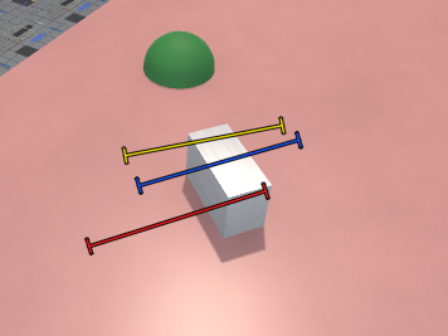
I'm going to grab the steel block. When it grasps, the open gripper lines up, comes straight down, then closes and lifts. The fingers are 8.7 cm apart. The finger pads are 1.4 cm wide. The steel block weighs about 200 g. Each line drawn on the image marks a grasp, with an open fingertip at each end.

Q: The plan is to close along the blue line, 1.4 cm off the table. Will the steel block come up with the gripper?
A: Yes
